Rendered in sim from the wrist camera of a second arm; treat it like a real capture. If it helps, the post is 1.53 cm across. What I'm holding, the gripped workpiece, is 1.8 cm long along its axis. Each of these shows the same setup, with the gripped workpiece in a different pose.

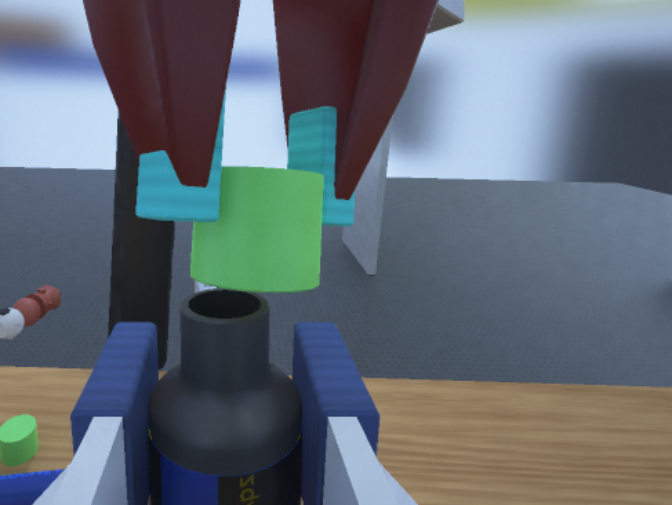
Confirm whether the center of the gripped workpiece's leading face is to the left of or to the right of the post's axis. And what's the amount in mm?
right, 5.0 mm
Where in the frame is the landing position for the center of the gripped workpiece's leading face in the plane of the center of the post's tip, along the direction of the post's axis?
(253, 303)
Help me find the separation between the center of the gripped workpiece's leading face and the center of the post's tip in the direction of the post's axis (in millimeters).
4.2 mm

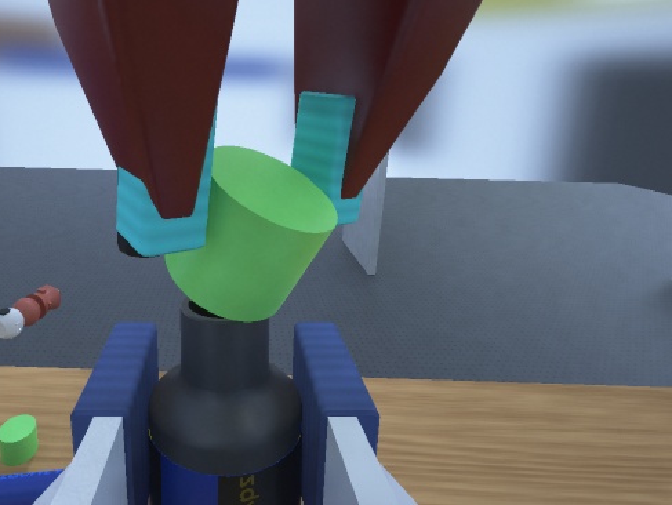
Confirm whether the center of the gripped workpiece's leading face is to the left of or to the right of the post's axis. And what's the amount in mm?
right, 0.1 mm
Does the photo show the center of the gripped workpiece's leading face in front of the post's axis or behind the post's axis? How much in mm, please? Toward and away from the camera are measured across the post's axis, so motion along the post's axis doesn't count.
in front, 0.2 mm
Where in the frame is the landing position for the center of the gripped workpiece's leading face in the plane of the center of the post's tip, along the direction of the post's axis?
(225, 303)
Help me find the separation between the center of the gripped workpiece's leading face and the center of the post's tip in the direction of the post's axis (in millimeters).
5.9 mm

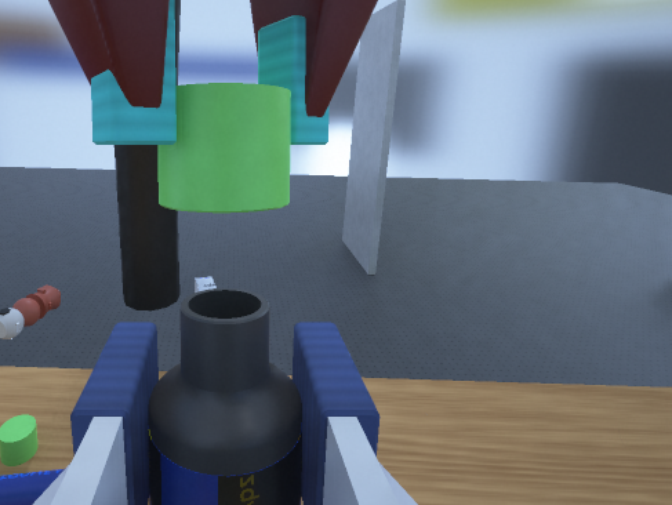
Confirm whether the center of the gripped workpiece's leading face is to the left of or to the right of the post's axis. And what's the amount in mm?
0.0 mm
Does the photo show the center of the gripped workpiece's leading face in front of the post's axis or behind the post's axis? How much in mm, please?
0.0 mm
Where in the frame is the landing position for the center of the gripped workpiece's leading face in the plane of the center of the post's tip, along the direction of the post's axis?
(224, 303)
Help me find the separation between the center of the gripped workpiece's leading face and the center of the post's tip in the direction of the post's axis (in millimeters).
17.4 mm

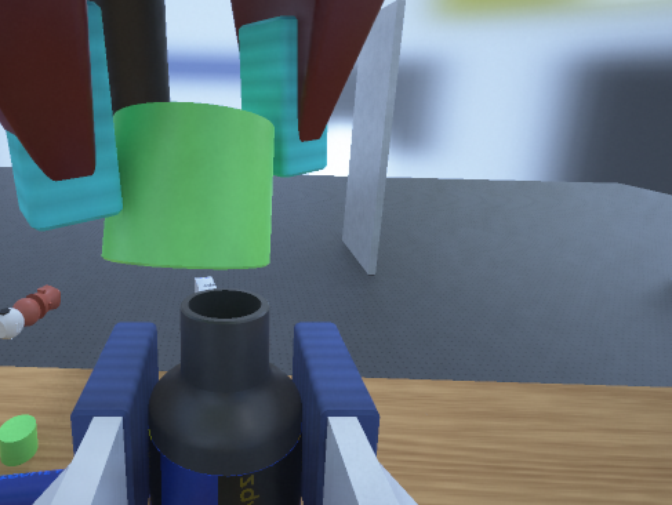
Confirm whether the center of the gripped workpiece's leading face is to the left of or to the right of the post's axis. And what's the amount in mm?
left, 5.6 mm
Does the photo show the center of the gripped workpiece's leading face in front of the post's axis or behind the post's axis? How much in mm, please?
in front, 14.5 mm
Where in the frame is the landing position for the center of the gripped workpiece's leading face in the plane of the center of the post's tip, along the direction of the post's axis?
(188, 345)
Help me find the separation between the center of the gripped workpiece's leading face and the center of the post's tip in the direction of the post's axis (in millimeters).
11.8 mm

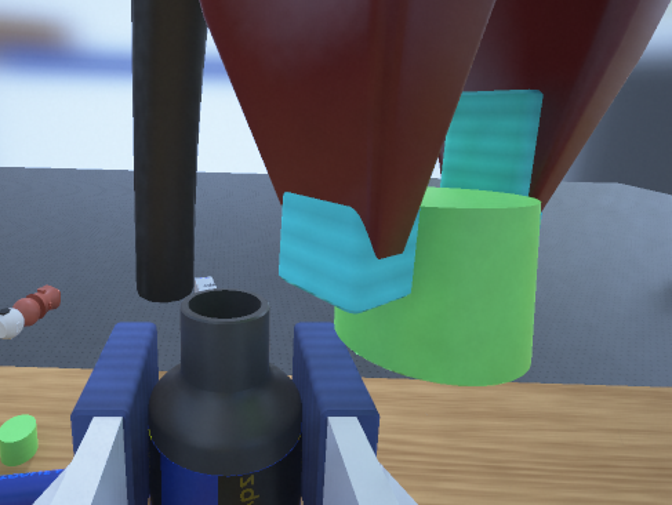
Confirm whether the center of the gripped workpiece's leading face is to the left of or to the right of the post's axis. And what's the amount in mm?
right, 28.3 mm
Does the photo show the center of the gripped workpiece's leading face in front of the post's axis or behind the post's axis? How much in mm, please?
in front, 12.1 mm
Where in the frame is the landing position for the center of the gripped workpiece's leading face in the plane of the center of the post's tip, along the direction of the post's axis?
(422, 356)
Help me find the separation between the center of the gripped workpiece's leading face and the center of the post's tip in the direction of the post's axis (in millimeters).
2.6 mm

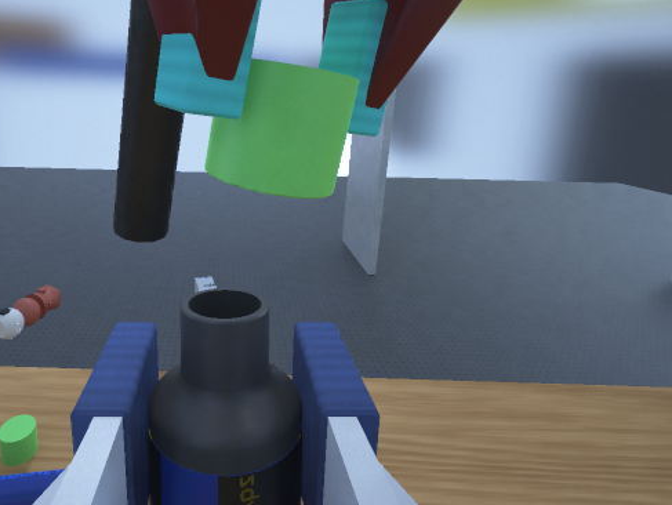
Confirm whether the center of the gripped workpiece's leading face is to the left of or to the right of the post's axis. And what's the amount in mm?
right, 7.3 mm
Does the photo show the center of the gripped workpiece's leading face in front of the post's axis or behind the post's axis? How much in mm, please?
behind, 1.0 mm
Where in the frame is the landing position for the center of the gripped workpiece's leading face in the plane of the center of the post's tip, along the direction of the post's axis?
(267, 301)
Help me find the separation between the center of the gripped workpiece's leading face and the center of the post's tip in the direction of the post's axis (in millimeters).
21.2 mm

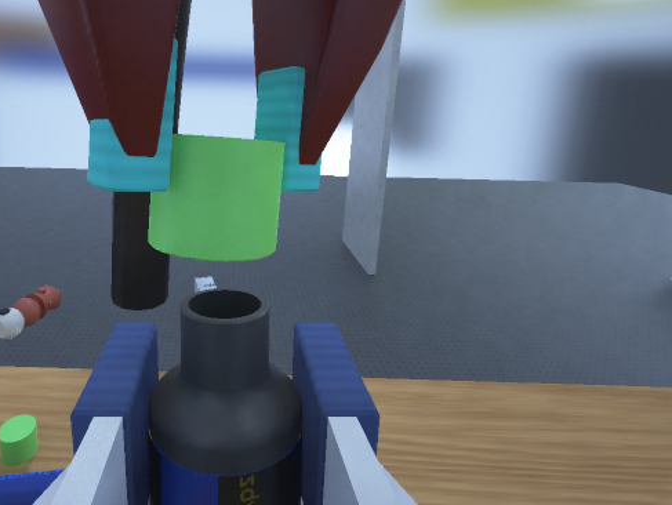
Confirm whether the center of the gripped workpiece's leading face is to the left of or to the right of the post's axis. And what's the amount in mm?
left, 2.1 mm
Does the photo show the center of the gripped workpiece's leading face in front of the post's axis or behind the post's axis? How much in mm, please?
behind, 1.0 mm
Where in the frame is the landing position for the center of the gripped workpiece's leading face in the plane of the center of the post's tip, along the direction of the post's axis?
(212, 301)
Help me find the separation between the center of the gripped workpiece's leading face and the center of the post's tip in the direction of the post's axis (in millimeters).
10.1 mm

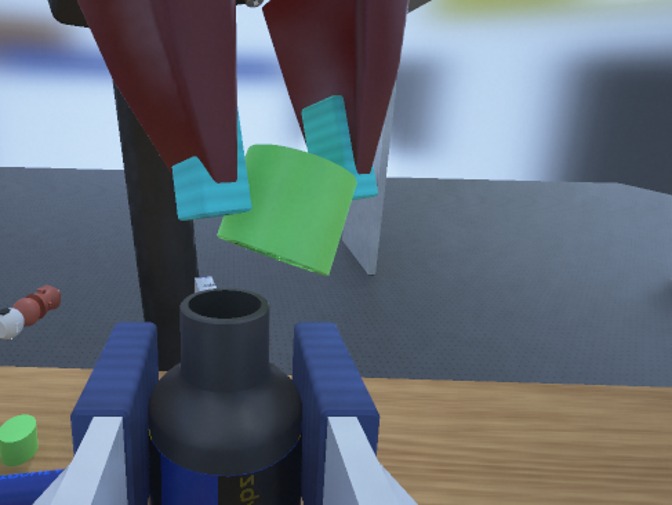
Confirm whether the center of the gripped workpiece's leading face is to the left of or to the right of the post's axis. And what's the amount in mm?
right, 8.2 mm
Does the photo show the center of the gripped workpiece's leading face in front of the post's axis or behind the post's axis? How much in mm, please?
behind, 7.2 mm
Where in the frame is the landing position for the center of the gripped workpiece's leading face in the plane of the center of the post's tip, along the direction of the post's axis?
(270, 289)
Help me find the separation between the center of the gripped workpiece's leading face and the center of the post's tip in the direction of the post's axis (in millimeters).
6.3 mm
